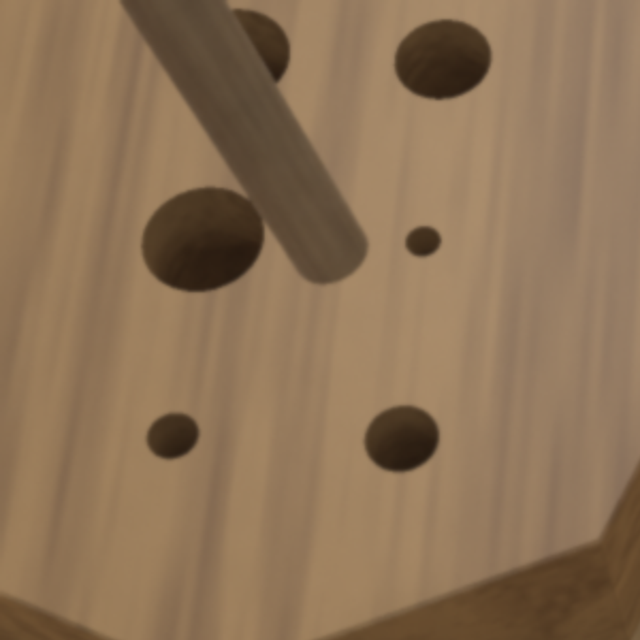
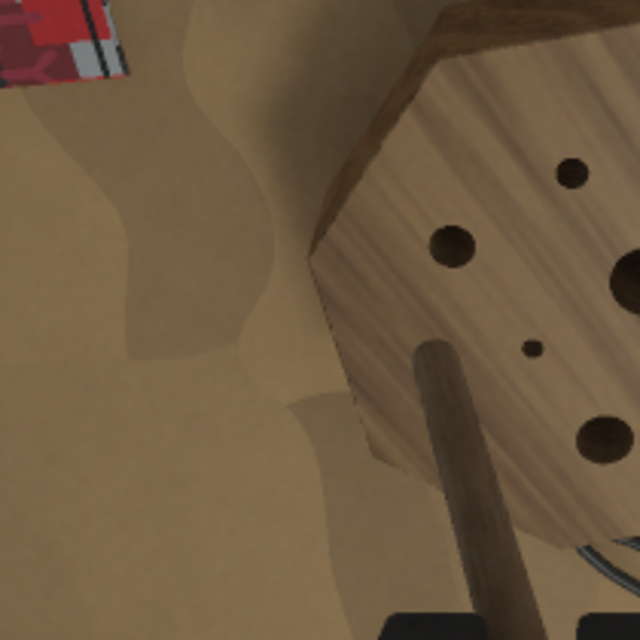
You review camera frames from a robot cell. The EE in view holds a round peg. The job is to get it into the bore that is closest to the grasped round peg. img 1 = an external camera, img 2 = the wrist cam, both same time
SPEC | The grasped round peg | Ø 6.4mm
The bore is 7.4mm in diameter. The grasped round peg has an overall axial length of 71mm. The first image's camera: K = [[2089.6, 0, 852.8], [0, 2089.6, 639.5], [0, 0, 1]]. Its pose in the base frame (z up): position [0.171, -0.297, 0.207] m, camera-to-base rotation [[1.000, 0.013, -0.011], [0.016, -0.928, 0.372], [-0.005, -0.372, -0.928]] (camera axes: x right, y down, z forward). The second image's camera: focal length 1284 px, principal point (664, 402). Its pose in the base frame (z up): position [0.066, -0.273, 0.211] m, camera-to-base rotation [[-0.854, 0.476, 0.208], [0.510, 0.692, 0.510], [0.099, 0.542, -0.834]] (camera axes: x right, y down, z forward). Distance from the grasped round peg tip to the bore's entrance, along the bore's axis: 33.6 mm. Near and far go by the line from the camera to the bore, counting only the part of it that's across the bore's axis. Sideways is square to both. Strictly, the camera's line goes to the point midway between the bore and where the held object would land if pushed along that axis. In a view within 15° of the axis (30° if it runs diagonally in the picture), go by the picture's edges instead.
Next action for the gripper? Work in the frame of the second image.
Swing the round peg's tail end 10.6° left and 2.2° to the far side, pivoting on its tip. Move the round peg 1.0 mm right and 0.6 mm to the near side. Then push it straight in.
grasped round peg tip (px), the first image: (331, 252)
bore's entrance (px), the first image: (401, 438)
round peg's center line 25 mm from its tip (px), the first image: (197, 39)
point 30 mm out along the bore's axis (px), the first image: (328, 273)
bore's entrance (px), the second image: (452, 246)
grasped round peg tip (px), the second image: (434, 359)
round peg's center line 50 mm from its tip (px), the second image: (502, 597)
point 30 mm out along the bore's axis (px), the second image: (443, 343)
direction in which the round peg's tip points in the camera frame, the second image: [-0.28, -0.52, 0.81]
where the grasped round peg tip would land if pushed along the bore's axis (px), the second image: (445, 249)
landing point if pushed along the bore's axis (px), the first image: (413, 440)
